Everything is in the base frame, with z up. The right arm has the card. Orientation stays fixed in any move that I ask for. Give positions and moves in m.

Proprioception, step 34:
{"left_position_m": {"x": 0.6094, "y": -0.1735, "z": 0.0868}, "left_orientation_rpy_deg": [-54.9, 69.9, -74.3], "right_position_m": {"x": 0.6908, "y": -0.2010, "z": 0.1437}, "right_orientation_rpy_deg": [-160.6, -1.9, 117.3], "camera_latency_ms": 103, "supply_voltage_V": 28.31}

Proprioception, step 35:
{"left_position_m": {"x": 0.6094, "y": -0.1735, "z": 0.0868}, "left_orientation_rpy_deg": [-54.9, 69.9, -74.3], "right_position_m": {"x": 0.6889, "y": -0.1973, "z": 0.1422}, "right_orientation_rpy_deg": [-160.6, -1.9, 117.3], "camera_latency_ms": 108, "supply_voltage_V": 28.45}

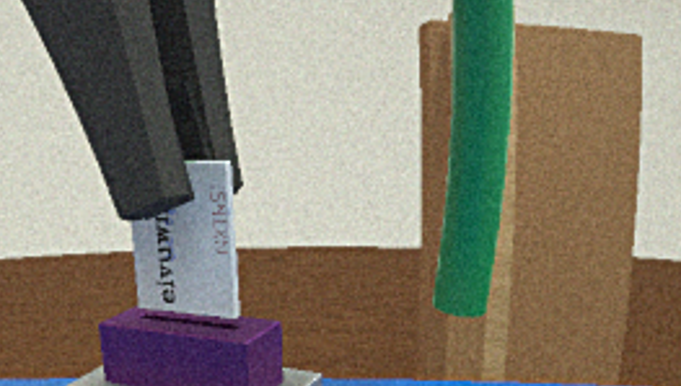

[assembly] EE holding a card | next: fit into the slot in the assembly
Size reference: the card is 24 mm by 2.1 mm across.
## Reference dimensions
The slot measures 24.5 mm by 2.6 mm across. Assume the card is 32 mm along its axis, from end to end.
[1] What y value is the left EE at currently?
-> -0.1735 m
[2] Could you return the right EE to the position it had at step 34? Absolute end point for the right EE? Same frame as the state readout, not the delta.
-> {"x": 0.6908, "y": -0.2010, "z": 0.1437}
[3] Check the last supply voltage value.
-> 28.45 V
